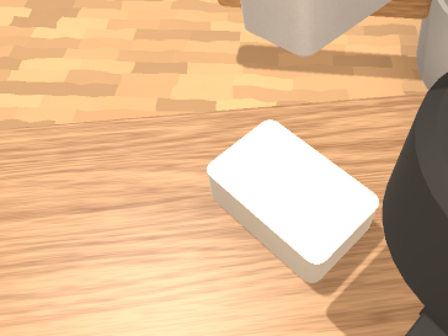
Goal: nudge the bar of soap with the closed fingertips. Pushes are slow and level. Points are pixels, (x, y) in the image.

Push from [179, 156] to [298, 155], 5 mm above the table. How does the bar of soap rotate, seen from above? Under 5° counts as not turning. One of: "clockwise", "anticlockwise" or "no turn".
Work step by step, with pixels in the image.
In the image, it goes mostly right.
The center of mass is at [289, 196]. Projected to the push's height, it's at [289, 202].
The push's line passes above the center of mass.
Pushing right, above the center of mass, turns it clockwise.
Answer: clockwise
